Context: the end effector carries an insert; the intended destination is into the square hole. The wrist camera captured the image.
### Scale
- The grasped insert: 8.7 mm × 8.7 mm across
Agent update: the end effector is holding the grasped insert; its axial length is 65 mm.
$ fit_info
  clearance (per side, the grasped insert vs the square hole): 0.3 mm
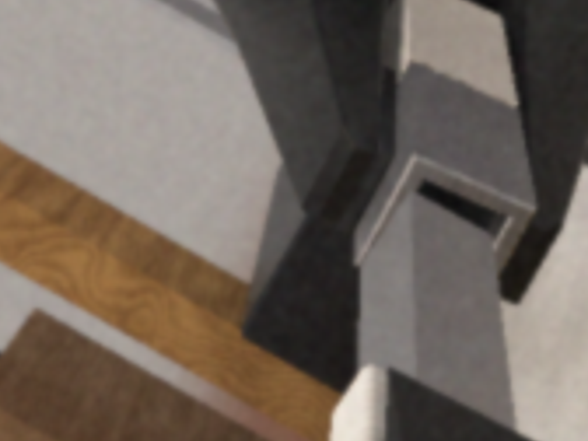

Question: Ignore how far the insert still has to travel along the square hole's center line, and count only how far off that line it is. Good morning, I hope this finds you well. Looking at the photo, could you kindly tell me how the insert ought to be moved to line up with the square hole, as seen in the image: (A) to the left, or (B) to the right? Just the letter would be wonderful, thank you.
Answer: B

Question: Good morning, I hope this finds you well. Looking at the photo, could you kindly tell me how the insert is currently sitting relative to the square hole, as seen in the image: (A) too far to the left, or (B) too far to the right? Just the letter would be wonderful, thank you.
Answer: A

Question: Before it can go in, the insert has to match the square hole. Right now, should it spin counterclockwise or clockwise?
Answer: counterclockwise

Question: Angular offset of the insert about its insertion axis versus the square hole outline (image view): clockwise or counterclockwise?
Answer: clockwise

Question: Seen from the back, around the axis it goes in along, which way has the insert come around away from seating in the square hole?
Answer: Clockwise

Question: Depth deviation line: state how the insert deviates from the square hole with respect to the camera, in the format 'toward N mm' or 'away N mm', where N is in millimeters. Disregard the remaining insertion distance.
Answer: toward 5.4 mm
